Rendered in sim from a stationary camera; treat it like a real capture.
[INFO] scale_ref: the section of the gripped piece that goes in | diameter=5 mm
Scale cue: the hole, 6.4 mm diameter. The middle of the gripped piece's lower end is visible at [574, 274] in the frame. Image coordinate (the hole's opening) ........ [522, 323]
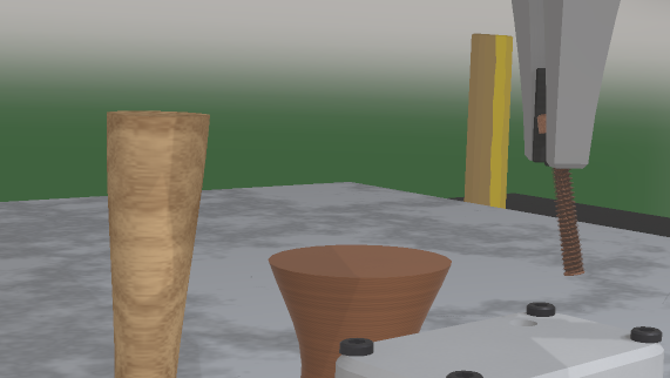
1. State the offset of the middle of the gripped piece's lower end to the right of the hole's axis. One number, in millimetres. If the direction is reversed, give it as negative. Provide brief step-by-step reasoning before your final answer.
Lower end at [574, 274], hole at [522, 323]
Gap along the axis ≈ 10.4 mm
Pushed straight in, it lands at [572, 320]
Its miss has a component of 49.4 px right
Scale that way ≈ 4.52 px/mm
Offset = 49.4 / 4.52 = 10.9 mm
Answer: 10.9
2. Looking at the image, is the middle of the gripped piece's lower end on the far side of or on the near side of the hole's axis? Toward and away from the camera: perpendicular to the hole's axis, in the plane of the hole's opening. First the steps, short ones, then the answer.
Lower end at [574, 274], hole at [522, 323]
Gap along the axis ≈ 10.4 mm
Pushed straight in, it lands at [572, 320]
Its miss has a component of 4.4 px to the far side
Scale that way ≈ 1.04 px/mm
Offset = 4.4 / 1.04 = 4.2 mm
Answer: far side
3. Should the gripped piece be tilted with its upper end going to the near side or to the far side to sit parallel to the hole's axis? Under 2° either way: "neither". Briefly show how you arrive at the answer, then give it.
If it were straight, the gripped piece would be seen about 79° from end-on
It's seen about 83° from end-on
Its upper end leans 83 - 79 = 4° to the far side, so its lower end points to the near side
Answer: near side
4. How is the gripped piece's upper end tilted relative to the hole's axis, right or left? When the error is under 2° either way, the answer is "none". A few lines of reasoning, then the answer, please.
Lower end at [574, 274]
20 mm back along its center line: [562, 184]
If it were straight, that would be at [578, 184]
The difference has a component of 15.1 px left
At about 4.46 px/mm, that's 15.1 / 4.46 = 3.4 mm
Its upper end leans asin(3.4 / 20) = 10° that way, so its lower end points right
Answer: left
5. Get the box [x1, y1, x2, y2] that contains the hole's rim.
[508, 319, 537, 326]
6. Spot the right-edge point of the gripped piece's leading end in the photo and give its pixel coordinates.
[585, 272]
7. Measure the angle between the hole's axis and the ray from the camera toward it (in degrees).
77
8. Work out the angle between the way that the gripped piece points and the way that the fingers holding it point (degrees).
11
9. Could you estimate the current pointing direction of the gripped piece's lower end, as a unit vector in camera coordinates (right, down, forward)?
[0.13, 0.99, -0.08]
